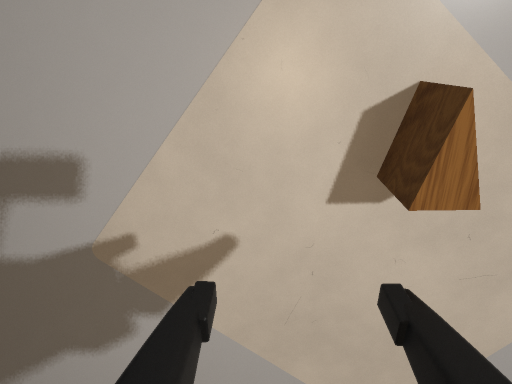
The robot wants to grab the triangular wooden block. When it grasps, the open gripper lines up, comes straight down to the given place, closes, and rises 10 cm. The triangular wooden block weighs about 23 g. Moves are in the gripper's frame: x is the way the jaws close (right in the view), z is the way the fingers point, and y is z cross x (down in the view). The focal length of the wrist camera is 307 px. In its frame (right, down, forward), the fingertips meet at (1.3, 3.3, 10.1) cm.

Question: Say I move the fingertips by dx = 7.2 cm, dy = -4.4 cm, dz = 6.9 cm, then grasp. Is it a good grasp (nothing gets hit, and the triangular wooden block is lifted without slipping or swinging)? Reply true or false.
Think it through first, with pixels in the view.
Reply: Open fingertips: (384, 118) and (499, 117)
Their height above the table: 2.4 cm
Way in: clear.
The fingers overlap it by 2.1 cm from their tips.
Width at the pads: 1.1 cm
Once gripped, the pads press on it about 15° from head-on.
Weight: about 23 g
Center of mass: (428, 158), 2.0 cm horizontally from the middle of where it's gripped
The pads can hold that.
Answer: true
